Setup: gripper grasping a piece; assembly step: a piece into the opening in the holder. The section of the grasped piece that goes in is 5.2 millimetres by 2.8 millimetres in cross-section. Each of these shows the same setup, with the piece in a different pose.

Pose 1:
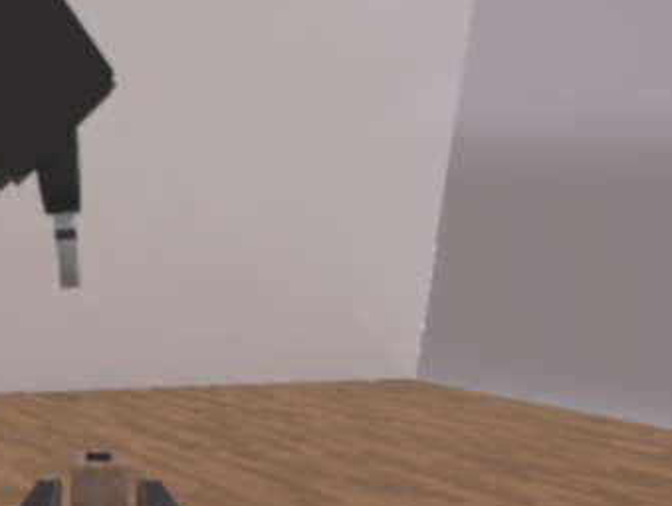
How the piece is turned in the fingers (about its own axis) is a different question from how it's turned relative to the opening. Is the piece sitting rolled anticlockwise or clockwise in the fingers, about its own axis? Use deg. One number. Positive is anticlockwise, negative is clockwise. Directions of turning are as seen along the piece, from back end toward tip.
-14
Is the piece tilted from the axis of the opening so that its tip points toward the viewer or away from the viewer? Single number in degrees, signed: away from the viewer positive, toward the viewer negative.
4
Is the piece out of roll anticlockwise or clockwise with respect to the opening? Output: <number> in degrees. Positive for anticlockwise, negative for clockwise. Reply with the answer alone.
-2
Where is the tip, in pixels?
[71, 286]
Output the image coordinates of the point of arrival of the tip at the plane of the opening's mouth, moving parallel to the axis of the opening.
[73, 456]

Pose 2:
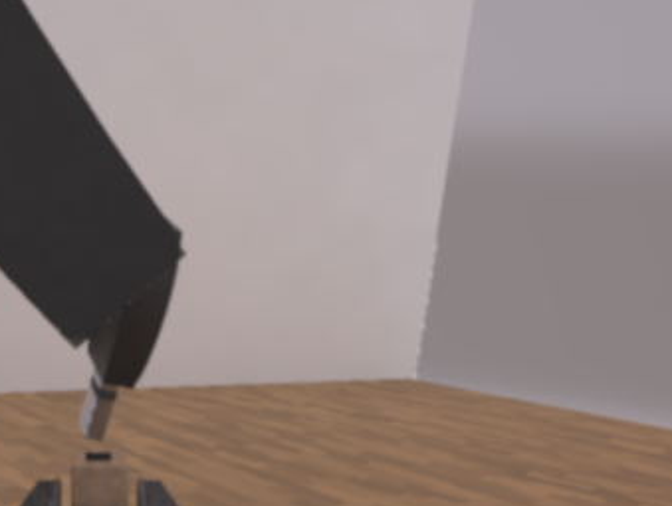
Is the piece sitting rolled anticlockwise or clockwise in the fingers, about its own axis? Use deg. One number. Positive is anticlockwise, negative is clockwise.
15
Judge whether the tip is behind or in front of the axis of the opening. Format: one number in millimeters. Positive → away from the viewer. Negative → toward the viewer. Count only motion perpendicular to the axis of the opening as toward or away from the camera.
0.6
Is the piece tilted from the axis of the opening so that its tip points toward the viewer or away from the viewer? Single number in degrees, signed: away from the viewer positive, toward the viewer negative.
15
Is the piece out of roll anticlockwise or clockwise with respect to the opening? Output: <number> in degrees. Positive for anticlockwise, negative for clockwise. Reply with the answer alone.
11
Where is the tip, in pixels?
[90, 431]
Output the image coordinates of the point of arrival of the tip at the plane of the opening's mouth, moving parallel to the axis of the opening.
[90, 455]

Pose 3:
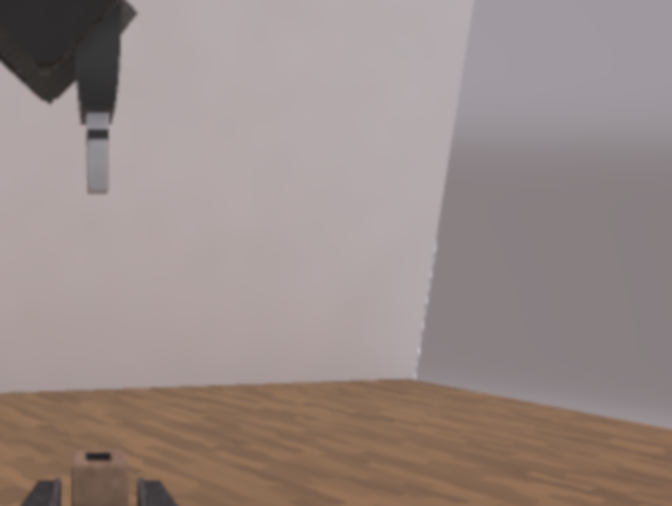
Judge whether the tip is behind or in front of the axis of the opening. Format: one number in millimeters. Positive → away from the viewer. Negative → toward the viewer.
0.0
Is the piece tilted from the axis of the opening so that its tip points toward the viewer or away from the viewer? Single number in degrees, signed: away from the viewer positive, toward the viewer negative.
0
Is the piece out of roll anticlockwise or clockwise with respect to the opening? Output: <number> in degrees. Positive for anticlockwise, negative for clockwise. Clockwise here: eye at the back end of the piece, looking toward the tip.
0
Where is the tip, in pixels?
[97, 192]
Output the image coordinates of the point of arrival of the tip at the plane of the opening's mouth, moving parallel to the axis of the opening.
[98, 456]

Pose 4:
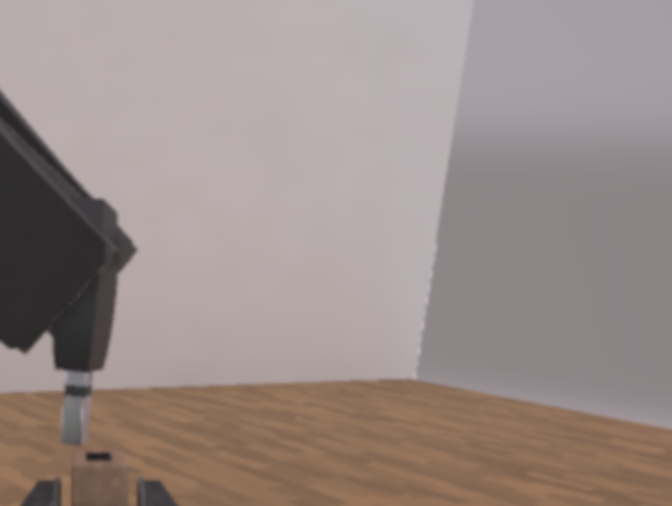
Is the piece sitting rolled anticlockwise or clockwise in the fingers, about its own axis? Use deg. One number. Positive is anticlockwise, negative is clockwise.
1
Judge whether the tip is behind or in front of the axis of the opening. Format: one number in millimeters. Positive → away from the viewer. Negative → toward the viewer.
-5.7
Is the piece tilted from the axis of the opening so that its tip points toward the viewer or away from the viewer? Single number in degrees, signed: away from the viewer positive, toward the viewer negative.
-3
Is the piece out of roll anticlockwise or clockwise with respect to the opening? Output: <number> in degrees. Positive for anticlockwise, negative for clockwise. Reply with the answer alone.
-12
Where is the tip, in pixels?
[73, 442]
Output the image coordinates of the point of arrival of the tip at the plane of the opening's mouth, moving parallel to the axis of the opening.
[74, 465]

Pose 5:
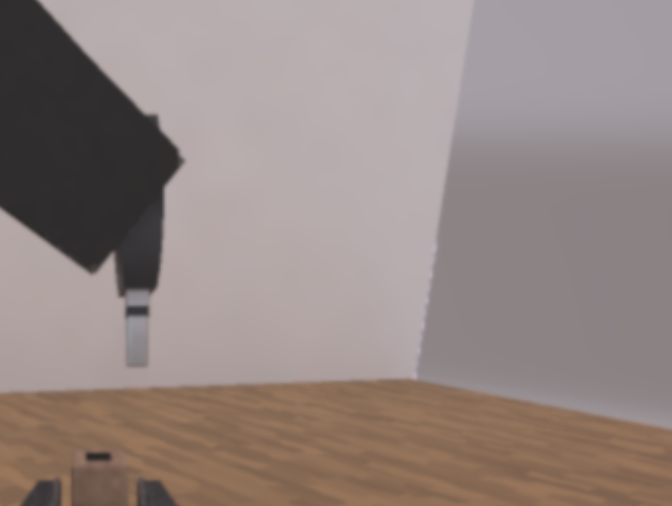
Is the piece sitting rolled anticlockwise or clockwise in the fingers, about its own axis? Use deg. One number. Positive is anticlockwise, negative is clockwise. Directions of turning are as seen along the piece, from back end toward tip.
0
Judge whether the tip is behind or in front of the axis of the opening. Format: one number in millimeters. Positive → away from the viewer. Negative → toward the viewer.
-5.0
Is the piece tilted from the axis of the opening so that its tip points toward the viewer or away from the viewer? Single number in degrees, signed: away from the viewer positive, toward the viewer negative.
-7
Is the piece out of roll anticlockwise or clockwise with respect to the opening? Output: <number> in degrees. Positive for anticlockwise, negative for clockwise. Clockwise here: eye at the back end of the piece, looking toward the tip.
0
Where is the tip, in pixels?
[136, 366]
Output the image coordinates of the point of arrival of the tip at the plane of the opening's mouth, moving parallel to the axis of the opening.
[136, 464]

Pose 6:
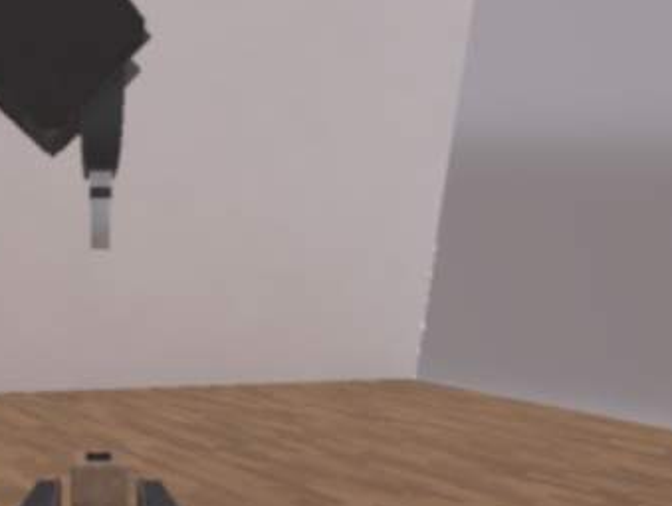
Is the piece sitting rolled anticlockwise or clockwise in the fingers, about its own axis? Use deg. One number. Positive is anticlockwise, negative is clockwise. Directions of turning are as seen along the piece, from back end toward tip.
0
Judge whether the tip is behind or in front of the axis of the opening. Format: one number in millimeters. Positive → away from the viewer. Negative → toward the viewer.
0.0
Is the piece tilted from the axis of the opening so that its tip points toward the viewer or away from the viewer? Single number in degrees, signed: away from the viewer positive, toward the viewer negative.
0
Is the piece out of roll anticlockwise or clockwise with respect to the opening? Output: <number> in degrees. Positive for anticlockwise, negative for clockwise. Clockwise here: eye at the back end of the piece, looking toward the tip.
0
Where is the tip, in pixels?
[100, 248]
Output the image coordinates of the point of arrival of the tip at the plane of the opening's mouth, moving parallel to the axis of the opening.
[100, 456]

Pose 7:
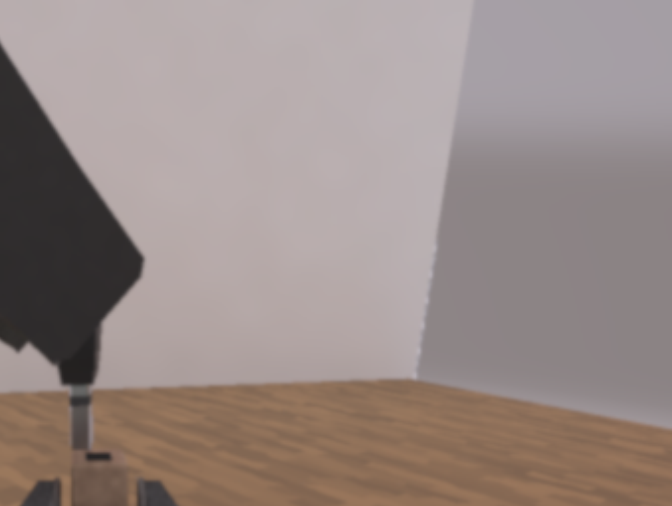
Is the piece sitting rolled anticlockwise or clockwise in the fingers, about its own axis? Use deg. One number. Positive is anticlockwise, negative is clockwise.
-27
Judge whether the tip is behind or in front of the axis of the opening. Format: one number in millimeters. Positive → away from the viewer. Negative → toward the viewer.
0.2
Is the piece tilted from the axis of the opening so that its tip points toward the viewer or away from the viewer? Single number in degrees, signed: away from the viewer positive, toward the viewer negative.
3
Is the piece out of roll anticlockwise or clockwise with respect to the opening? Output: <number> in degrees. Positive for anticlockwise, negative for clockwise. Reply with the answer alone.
-5
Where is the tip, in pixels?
[82, 446]
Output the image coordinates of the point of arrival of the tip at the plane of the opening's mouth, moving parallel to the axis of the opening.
[82, 456]

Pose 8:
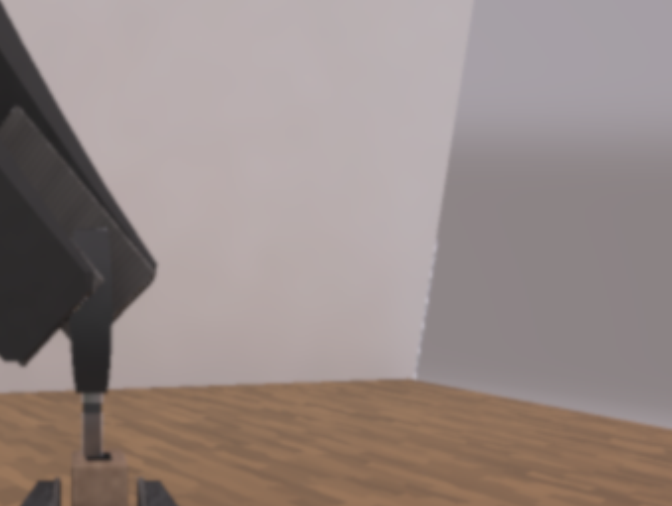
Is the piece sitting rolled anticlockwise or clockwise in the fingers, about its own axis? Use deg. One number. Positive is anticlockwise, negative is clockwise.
29
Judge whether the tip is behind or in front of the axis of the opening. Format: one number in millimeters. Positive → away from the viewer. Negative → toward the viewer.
1.5
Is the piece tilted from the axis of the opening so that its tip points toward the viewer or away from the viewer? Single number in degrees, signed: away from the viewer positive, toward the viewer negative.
4
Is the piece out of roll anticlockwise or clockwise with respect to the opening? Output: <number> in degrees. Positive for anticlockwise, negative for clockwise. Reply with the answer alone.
-2
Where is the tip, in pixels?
[92, 452]
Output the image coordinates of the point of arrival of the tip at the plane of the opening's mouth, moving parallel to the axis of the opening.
[92, 454]
